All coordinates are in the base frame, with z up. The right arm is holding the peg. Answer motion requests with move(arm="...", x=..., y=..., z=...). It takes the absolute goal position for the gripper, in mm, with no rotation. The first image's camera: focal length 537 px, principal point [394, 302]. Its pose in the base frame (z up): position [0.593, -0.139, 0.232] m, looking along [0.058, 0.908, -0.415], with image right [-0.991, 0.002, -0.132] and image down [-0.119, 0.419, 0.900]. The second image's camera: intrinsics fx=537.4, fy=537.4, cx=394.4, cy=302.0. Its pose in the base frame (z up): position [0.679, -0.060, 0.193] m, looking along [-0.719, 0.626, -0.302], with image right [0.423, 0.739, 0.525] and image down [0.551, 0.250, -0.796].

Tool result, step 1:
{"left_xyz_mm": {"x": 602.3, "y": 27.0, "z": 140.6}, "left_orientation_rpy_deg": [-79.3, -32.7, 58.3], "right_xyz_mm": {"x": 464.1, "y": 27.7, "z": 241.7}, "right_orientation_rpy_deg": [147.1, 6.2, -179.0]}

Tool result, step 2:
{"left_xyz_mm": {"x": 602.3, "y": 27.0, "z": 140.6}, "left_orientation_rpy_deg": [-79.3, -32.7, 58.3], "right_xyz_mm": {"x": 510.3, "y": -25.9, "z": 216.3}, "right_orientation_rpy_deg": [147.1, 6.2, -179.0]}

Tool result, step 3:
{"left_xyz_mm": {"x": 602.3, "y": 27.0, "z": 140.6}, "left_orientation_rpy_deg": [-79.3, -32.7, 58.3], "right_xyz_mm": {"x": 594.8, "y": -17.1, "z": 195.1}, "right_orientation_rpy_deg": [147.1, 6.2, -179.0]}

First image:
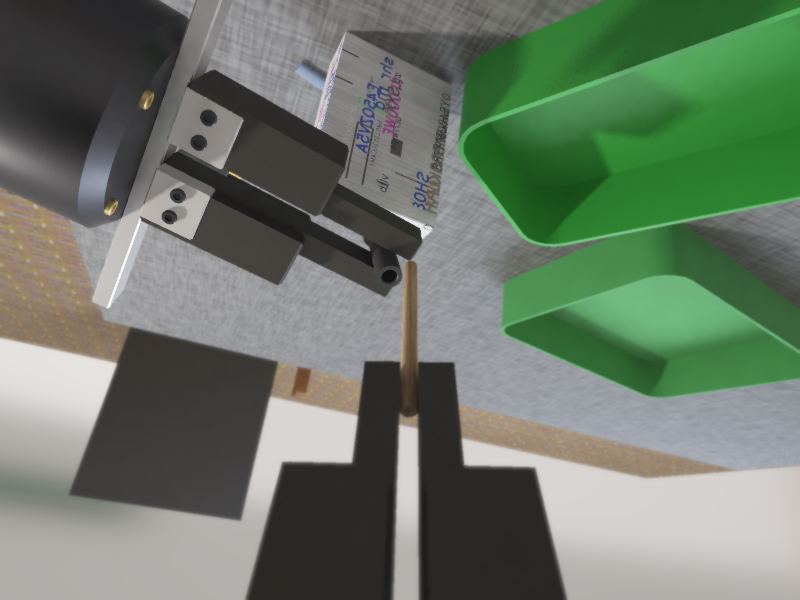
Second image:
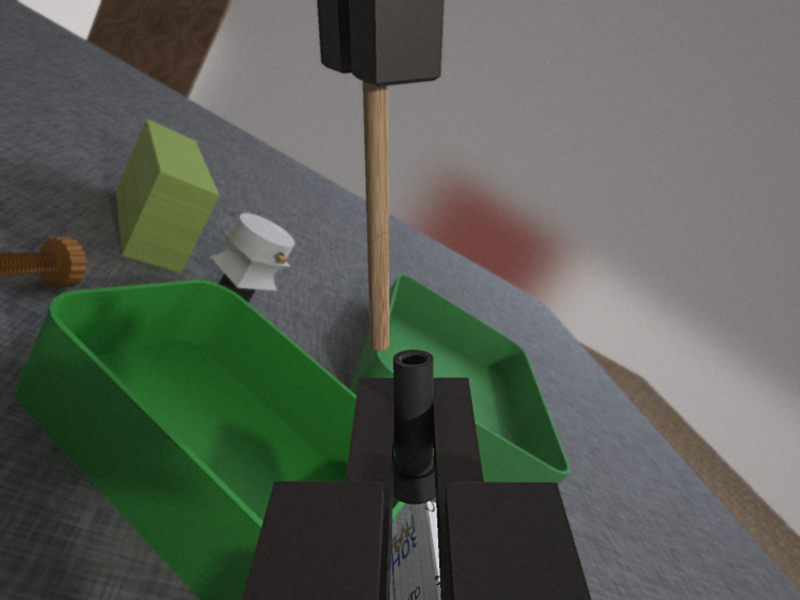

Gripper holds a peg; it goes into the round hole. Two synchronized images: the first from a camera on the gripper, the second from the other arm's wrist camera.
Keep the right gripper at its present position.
move(arm="right", x=594.8, y=-17.1, z=195.1)

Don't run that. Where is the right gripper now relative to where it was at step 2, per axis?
{"x": 84.5, "y": 8.8, "z": -21.2}

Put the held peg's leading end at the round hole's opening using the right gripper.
move(arm="right", x=601.3, y=-13.1, z=197.9)

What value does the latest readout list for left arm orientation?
[-79.3, -32.7, 58.3]
